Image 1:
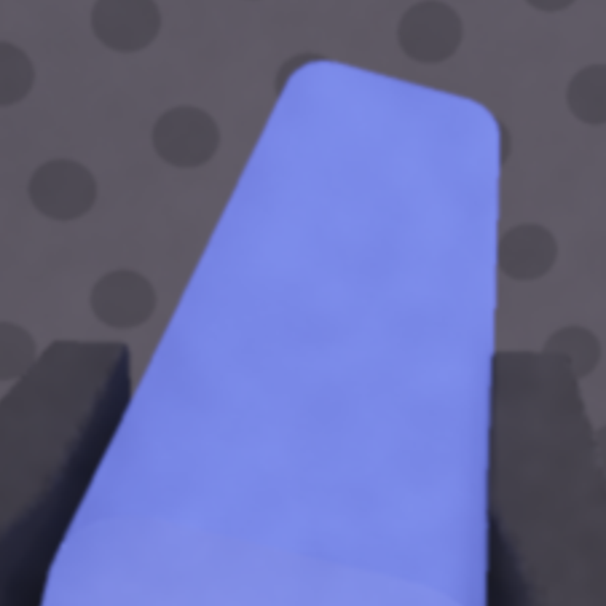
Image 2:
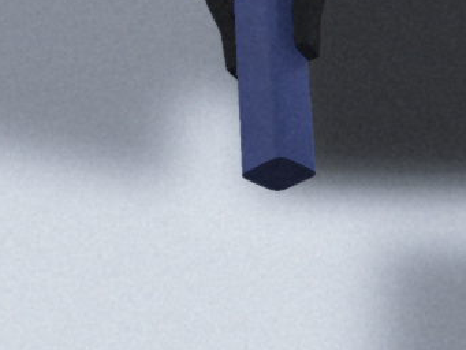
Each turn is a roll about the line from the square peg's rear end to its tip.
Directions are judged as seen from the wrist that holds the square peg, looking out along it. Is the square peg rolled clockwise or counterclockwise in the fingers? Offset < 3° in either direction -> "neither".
Clockwise
